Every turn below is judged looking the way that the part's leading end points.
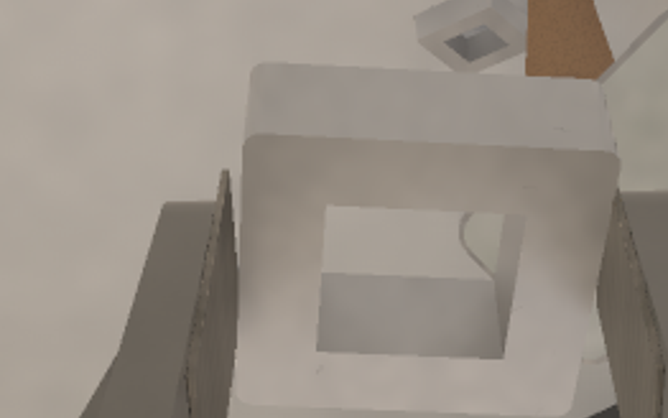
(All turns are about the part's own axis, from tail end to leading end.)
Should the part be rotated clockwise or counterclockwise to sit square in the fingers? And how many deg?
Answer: counterclockwise, 5.6°
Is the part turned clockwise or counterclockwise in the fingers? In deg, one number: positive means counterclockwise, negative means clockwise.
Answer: -5.6
